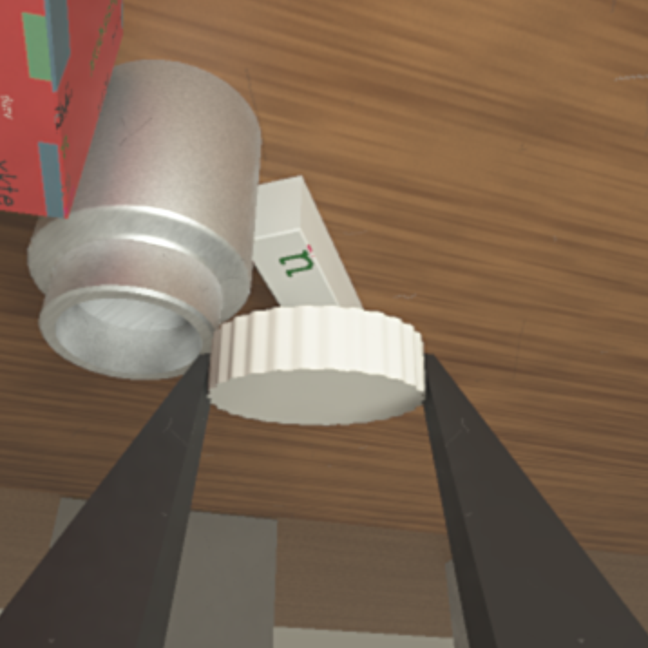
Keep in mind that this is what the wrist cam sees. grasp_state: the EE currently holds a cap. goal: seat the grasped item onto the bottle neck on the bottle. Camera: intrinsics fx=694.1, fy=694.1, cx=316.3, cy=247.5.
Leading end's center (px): (316, 345)
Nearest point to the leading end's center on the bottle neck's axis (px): (126, 357)

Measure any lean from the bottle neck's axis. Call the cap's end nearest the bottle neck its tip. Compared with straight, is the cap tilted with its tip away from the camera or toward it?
It's tilted with its tip toward the camera.

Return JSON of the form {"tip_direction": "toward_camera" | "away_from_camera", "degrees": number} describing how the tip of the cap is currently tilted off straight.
{"tip_direction": "toward_camera", "degrees": 12}

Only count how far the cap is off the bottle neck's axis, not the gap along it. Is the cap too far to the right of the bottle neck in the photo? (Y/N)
Y
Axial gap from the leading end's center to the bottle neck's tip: 5.2 mm
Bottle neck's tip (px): (129, 339)

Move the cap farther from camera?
Yes

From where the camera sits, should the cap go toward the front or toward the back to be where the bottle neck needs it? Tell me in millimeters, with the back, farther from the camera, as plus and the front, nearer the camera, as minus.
+13.2 mm
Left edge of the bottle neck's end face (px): (42, 332)
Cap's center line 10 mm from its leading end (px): (316, 386)
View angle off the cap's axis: 71 degrees
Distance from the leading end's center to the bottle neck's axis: 46.7 mm
